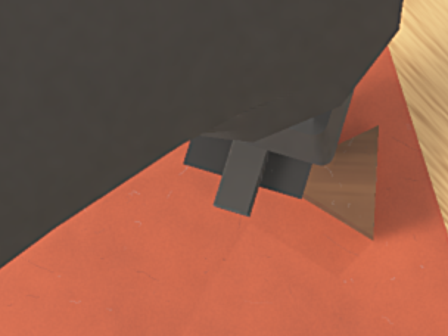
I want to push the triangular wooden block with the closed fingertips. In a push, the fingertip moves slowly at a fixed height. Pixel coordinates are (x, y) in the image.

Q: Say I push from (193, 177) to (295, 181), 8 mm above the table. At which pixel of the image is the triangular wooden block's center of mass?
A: (342, 182)

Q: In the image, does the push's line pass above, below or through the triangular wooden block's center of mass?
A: Through it

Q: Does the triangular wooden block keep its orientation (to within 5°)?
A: Yes
